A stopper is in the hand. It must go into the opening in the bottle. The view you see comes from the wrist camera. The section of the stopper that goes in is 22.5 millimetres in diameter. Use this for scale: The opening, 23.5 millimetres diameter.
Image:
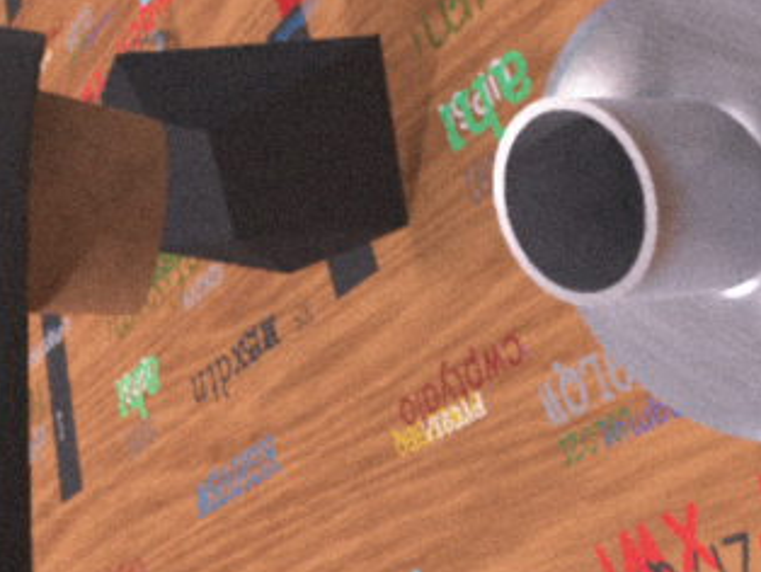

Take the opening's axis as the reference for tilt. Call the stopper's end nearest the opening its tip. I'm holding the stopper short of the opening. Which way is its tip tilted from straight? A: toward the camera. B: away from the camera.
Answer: A
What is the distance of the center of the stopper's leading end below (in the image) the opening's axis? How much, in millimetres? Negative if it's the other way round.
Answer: 0
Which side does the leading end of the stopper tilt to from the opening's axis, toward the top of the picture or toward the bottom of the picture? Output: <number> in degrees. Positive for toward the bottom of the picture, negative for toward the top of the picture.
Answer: 9.9
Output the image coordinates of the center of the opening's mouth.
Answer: [570, 198]
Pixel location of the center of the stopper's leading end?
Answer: [146, 215]
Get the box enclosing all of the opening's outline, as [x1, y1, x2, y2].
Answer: [502, 108, 645, 292]
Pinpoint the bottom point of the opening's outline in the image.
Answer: [585, 293]
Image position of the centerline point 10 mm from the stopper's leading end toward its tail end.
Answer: [55, 202]
